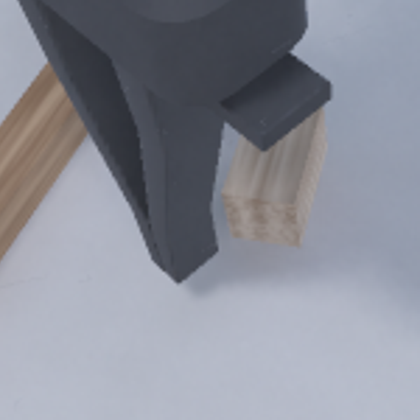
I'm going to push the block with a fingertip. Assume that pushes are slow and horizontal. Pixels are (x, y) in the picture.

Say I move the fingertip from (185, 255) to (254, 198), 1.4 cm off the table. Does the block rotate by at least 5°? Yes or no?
No
